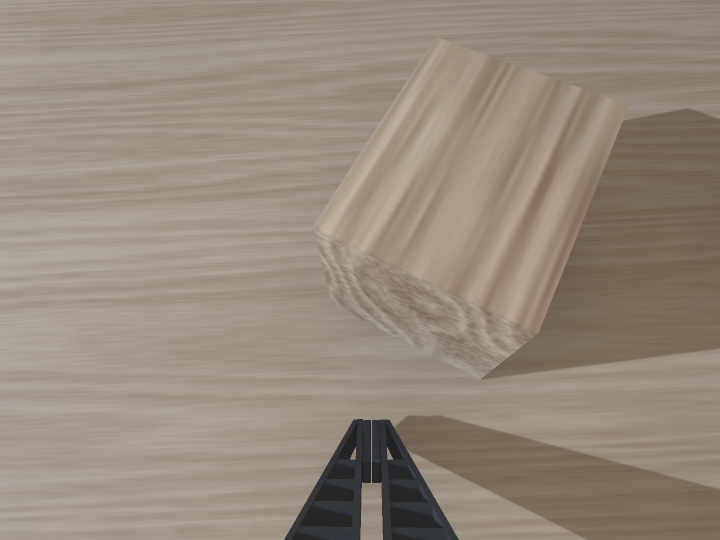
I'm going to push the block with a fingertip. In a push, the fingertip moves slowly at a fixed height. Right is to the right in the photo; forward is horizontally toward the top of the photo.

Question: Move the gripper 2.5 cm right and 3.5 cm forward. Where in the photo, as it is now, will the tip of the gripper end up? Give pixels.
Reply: (448, 317)

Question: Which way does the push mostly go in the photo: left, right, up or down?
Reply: up

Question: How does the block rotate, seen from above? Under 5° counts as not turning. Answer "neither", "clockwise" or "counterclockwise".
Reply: counterclockwise
